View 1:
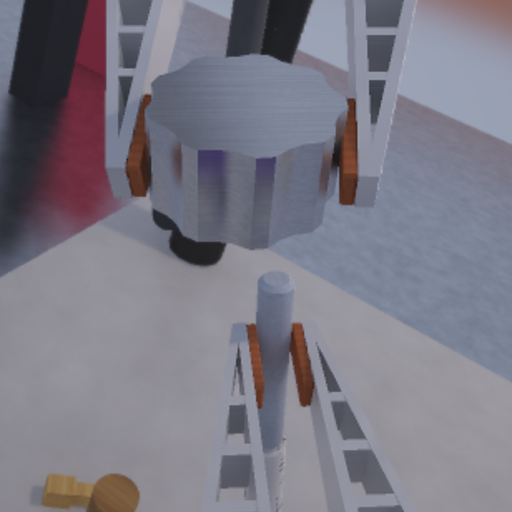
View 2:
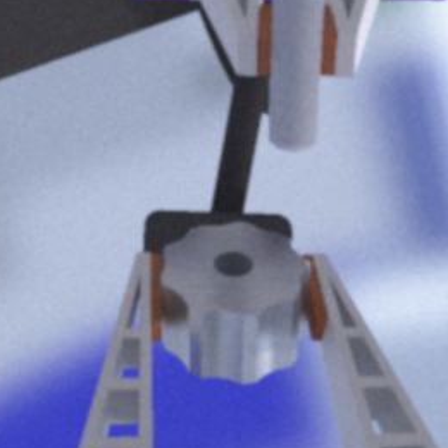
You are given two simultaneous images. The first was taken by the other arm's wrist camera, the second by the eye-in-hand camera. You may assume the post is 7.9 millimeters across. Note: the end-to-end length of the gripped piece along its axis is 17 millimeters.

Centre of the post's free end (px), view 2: [292, 146]
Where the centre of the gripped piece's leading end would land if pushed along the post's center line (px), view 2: [236, 117]
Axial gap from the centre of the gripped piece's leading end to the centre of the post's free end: 30.6 mm
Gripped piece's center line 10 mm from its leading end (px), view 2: [233, 302]
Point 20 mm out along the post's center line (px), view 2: [287, 257]
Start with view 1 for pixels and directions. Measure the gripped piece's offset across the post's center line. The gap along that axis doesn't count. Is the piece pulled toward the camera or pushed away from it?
pulled
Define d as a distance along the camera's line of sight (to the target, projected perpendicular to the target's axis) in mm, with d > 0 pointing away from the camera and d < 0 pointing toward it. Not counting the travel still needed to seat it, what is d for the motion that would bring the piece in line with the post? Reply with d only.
19.1
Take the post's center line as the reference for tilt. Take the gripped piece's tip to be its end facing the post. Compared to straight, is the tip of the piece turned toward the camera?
No
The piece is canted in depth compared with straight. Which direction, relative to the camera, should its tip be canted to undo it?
Toward the camera
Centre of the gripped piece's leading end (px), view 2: [233, 263]
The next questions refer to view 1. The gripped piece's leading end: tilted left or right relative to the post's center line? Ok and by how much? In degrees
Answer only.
1° left
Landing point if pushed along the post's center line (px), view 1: [236, 334]
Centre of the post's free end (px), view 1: [276, 278]
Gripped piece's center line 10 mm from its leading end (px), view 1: [243, 137]
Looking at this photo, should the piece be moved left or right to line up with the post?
It should be moved right.
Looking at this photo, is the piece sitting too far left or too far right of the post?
It's sitting too far left.
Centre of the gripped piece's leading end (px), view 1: [241, 188]
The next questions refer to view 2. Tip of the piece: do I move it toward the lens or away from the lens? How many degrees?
Away from the lens, 11°
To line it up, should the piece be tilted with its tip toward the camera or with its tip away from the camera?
Tilt it 11° with its tip away from the camera.
